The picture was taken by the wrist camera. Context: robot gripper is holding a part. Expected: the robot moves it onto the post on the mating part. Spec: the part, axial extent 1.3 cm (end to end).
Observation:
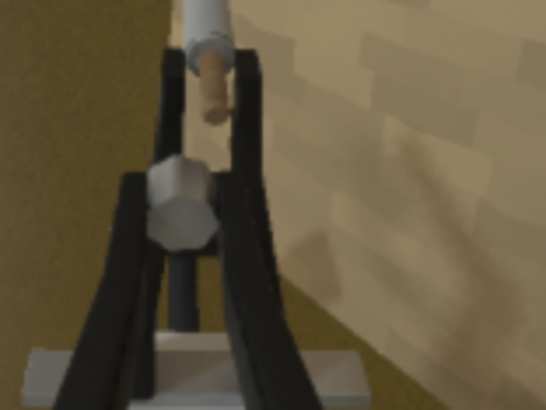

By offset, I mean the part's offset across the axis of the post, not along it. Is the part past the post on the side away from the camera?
Yes

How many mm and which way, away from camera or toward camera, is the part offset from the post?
15.7 mm away from the camera.

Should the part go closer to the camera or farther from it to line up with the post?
Closer

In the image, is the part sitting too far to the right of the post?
No

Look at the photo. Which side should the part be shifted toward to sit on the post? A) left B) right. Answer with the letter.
B

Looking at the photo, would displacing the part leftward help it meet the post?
No
